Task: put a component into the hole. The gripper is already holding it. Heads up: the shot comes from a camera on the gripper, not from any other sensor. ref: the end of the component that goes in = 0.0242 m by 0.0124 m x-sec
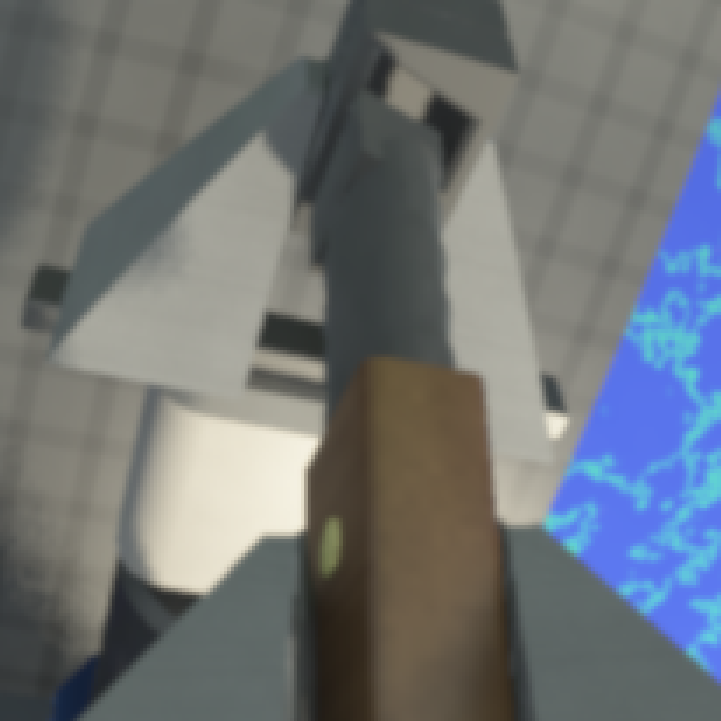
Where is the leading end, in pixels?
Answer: [377, 158]
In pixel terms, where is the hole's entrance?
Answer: [399, 155]
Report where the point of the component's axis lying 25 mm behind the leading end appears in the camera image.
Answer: [383, 301]
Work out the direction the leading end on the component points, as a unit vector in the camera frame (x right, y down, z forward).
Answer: [-0.04, -0.87, 0.49]
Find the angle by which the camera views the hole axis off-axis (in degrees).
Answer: 35
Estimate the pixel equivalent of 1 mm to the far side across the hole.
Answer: 5.9
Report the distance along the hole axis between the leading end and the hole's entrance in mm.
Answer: 1 mm
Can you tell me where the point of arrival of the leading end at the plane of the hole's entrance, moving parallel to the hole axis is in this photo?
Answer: [377, 152]
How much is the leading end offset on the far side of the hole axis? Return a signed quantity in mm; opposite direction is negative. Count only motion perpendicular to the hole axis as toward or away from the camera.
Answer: -1
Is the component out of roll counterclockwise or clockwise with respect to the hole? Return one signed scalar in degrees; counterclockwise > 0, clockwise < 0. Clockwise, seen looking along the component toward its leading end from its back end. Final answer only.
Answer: 1
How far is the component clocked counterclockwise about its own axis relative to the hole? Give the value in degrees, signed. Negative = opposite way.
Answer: 1
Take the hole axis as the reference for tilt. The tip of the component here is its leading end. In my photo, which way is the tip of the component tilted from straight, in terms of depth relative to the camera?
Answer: Toward the camera
